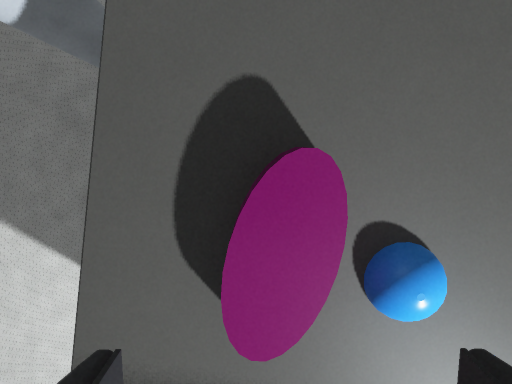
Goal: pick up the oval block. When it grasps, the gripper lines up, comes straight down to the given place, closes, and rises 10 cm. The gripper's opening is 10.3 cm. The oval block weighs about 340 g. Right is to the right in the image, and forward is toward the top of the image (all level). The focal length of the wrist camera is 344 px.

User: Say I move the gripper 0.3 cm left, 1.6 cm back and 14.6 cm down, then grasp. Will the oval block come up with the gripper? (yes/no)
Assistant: yes
